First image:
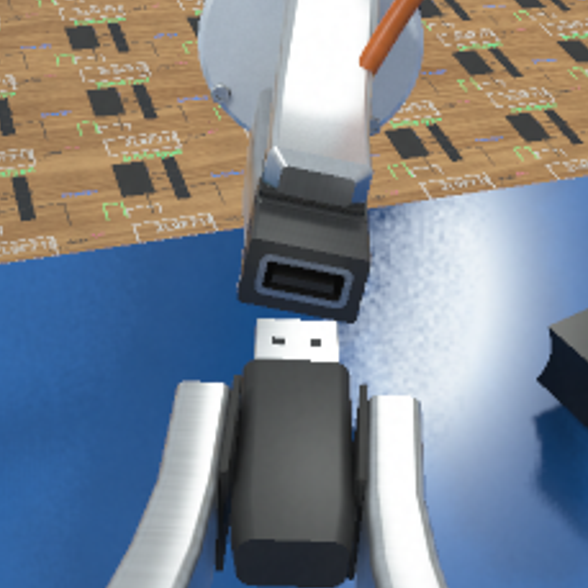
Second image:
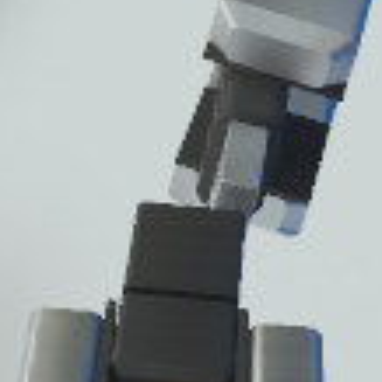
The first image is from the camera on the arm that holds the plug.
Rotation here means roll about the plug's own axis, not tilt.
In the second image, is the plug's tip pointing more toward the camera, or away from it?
Toward

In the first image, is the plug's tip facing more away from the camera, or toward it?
Away

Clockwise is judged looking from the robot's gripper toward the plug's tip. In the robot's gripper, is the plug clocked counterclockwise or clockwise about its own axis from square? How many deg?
0°
